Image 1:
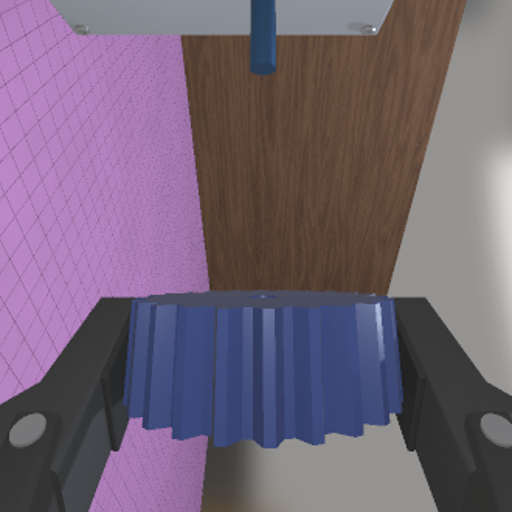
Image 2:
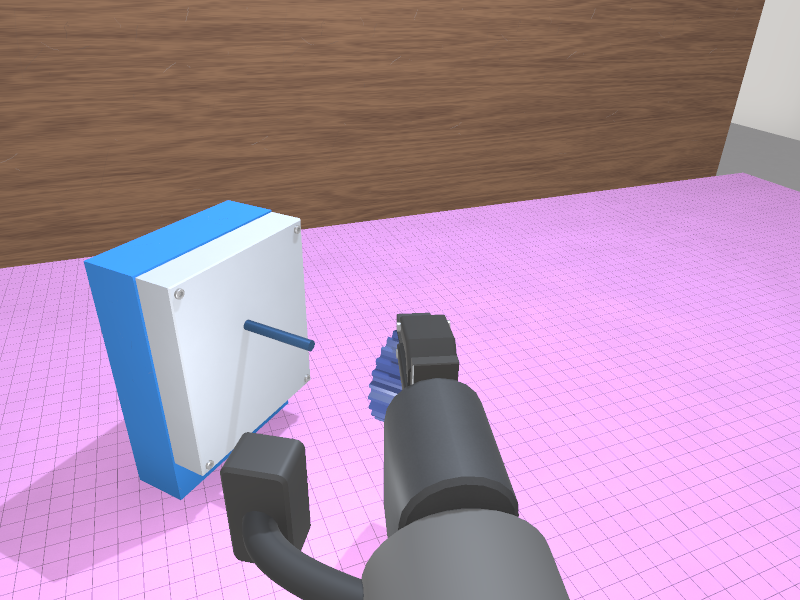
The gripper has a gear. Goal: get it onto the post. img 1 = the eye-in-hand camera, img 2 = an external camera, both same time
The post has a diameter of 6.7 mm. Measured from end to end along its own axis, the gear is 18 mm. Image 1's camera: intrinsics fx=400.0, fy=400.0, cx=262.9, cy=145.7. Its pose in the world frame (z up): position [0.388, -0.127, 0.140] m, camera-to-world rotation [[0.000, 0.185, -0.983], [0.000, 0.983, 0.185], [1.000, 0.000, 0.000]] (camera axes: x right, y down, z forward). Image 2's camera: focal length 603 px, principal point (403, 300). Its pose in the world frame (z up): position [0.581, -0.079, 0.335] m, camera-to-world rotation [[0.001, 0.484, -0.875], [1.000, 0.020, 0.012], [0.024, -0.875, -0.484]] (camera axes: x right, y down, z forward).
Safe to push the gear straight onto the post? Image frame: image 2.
Yes. It's lined up and straight, so push it straight on.

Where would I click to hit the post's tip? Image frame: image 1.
(263, 69)

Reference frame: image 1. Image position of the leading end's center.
(263, 296)

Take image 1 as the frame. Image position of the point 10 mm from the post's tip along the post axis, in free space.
(263, 105)

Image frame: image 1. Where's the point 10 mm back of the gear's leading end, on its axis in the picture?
(263, 348)

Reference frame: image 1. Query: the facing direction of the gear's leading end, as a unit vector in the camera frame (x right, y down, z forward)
[0.00, -0.96, 0.29]

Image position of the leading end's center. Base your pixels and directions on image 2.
(392, 372)

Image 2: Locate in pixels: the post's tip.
(311, 345)

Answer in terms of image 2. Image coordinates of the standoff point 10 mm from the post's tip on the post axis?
(325, 350)

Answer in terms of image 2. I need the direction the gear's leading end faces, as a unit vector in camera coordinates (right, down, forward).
[-0.89, -0.24, 0.40]

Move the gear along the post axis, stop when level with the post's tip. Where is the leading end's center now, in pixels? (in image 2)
(311, 345)

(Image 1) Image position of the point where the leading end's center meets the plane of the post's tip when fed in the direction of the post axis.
(263, 69)
